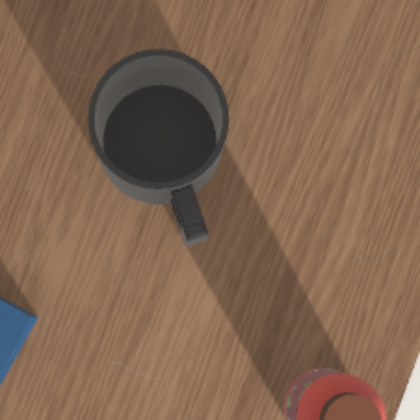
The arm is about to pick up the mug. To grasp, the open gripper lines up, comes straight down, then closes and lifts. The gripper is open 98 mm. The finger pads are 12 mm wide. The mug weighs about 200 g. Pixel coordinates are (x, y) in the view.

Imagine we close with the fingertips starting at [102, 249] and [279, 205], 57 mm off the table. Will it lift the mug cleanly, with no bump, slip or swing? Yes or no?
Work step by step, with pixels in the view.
Way in: clear.
The fingers overlap it by 21 mm from their tips.
Width at the pads: 12 mm
Once gripped, the pads press on it head-on.
Weight: about 200 g
Center of mass: [162, 143], 50 mm horizontally from the middle of where it's gripped
The pads can hold that.
Answer: Yes
